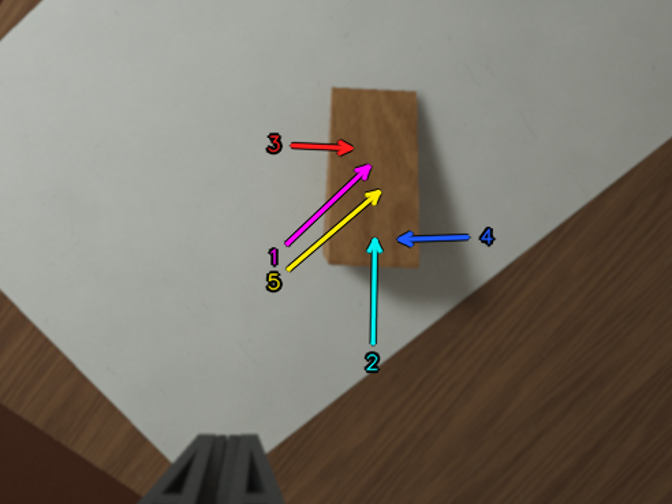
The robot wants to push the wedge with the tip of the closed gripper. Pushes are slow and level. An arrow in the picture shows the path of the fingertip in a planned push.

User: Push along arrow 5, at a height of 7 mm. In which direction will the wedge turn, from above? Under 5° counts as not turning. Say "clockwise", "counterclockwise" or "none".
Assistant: counterclockwise
